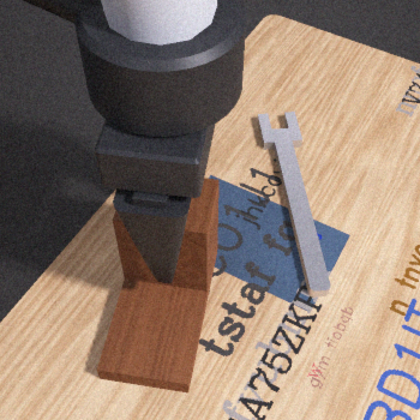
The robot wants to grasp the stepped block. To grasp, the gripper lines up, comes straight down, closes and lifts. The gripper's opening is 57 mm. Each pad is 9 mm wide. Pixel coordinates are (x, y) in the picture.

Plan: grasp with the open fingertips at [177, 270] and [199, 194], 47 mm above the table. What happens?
It's held firmly, and lifts cleanly.
